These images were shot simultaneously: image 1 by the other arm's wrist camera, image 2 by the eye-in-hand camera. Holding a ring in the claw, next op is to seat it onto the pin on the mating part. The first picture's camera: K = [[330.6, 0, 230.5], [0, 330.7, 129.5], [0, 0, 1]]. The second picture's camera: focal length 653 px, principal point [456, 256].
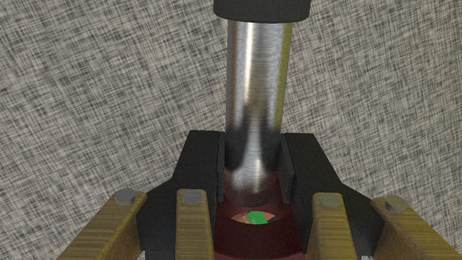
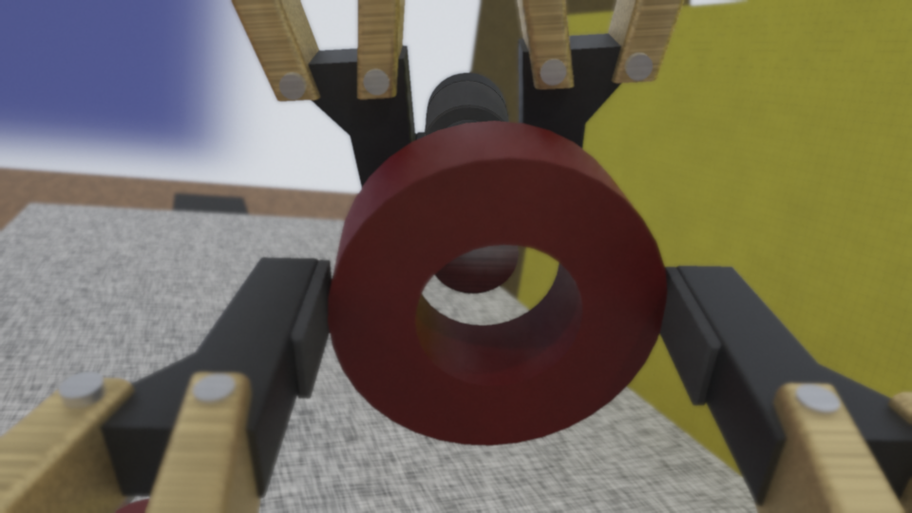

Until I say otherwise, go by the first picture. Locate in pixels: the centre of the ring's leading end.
[255, 196]
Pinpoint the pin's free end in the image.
[248, 190]
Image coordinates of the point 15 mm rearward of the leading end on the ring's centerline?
[255, 228]
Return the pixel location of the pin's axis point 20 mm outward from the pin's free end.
[245, 232]
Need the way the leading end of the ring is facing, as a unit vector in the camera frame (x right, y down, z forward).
[-0.04, -0.89, -0.46]
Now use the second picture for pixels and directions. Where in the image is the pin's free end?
[473, 255]
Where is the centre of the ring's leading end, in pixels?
[486, 264]
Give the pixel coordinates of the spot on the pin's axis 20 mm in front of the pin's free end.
[476, 314]
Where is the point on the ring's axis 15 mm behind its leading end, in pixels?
[496, 307]
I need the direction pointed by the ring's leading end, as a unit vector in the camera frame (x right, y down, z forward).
[-0.07, -0.47, 0.88]
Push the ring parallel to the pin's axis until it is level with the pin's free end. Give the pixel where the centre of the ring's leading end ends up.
[486, 256]
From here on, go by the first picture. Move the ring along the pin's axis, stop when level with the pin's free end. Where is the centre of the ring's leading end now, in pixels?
[255, 190]
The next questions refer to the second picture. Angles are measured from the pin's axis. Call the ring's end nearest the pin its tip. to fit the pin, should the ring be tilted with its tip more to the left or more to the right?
right
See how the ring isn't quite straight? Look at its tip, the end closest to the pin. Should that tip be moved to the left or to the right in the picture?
Right
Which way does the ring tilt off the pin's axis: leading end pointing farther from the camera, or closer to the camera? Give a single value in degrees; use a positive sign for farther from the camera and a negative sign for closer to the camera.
+1
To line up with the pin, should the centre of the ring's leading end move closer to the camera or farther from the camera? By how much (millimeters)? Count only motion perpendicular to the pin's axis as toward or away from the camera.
0 mm
